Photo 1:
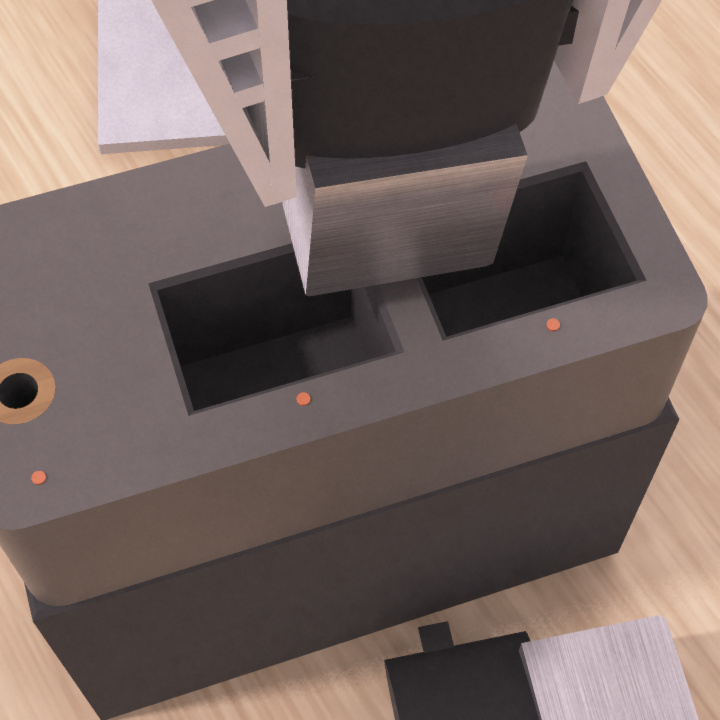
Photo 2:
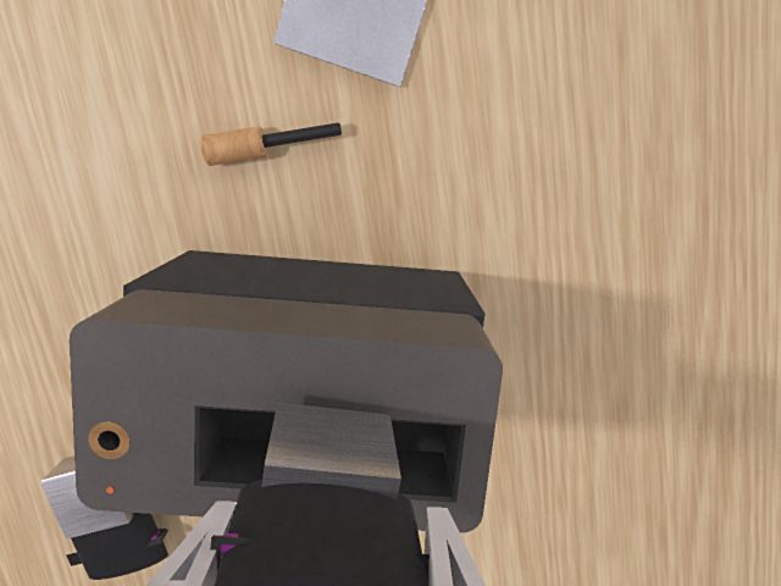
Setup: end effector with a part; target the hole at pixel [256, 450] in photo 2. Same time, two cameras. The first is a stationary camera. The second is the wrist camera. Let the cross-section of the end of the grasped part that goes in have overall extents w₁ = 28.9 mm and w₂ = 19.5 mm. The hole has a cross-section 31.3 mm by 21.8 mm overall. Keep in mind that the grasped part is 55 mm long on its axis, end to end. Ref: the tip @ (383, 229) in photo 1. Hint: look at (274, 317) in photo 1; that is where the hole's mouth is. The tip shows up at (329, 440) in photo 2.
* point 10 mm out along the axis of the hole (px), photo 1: (270, 282)
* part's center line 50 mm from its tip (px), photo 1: (423, 6)
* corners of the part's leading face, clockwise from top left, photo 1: (282, 193), (453, 166), (486, 266), (309, 296)
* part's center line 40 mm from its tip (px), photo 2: (326, 546)
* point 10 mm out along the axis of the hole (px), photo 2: (248, 470)
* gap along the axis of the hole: 4.5 mm
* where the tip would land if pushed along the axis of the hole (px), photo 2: (330, 432)
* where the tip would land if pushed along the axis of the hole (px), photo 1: (383, 245)
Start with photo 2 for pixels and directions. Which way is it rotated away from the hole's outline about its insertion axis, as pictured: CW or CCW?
CW
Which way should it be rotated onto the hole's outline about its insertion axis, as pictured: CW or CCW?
CCW
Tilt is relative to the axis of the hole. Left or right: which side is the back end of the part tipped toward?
Right
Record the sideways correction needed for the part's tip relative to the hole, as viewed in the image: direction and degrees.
Right, 5°
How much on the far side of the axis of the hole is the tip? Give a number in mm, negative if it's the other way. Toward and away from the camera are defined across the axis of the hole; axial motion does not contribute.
-11.0
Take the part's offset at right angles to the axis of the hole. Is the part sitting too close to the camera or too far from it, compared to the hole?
Too close
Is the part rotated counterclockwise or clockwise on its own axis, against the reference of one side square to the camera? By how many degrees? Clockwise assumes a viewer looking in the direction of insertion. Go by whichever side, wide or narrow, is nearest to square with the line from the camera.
clockwise, 7°
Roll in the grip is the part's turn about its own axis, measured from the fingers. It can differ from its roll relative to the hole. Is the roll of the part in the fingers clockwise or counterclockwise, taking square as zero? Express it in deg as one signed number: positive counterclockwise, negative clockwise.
-8
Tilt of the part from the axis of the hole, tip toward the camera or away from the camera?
toward
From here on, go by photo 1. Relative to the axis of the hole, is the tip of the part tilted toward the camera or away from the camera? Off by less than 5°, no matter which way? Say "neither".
neither
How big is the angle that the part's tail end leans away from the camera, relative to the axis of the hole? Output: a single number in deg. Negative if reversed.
-1
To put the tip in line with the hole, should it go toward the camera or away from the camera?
toward
